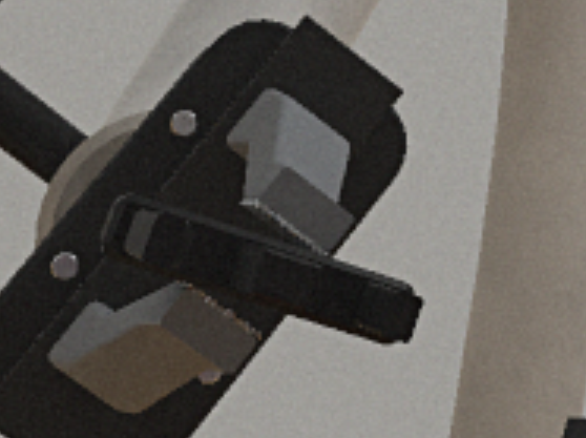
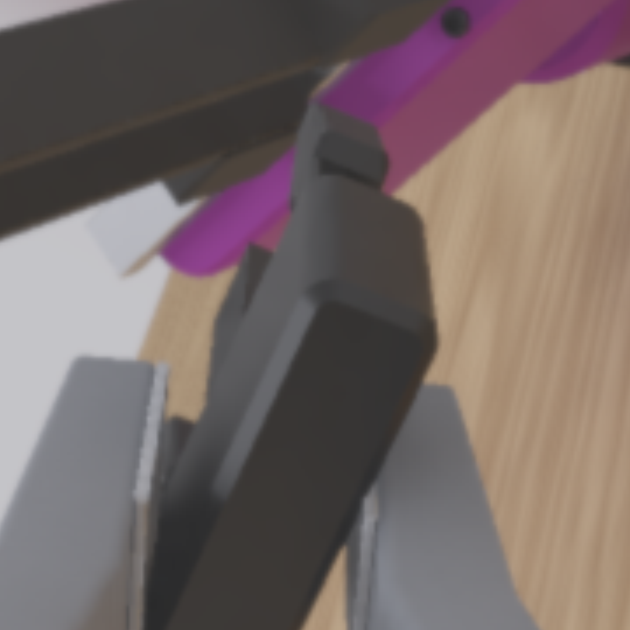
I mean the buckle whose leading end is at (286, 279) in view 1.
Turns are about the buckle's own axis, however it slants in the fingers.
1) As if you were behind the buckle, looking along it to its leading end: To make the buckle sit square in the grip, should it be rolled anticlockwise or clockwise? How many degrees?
Anticlockwise, 19 degrees
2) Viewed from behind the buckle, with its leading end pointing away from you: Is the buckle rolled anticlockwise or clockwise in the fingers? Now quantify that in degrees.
Clockwise, 19 degrees
